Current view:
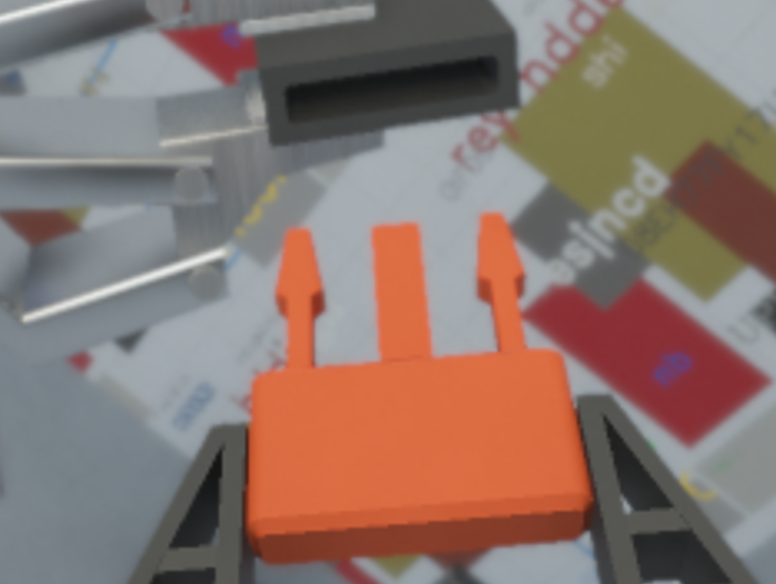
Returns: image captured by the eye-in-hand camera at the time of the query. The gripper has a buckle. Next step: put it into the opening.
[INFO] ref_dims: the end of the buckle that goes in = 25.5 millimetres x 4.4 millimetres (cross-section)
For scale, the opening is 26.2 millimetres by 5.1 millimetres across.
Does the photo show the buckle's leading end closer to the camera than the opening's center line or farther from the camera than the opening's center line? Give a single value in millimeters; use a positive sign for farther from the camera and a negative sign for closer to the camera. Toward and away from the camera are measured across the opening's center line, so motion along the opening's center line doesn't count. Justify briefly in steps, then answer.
Leading end at (395, 234), opening at (393, 89)
Gap along the axis ≈ 21.9 mm
Pushed straight in, it lands at (367, 150)
Its miss has a component of 47.6 px farther from the camera
Scale that way ≈ 7.49 px/mm
Offset = 47.6 / 7.49 = 6.4 mm
Answer: +6.4

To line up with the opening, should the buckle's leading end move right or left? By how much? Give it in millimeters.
5.6 mm right

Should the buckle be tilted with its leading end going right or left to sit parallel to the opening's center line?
Left

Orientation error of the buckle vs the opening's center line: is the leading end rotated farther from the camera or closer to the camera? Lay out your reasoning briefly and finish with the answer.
Leading end at (395, 234)
30 mm back along its center line: (417, 486)
If it were straight, that would be at (452, 402)
The difference has a component of 79.6 px farther from the camera
At about 9.33 px/mm, that's 79.6 / 9.33 = 8.5 mm
Its back end leans asin(8.5 / 30) = 16° that way, so its leading end points closer to the camera
Answer: Closer

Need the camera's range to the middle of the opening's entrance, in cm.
14.5 cm

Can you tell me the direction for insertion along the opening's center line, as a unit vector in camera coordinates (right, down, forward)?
[-0.14, -0.39, 0.91]

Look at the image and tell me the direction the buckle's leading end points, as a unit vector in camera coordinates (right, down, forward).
[-0.05, -0.68, 0.73]
